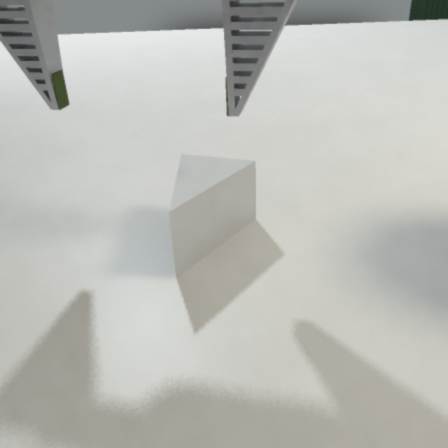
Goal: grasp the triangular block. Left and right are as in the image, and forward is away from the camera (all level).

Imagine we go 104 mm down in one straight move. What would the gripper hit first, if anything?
The triangular block
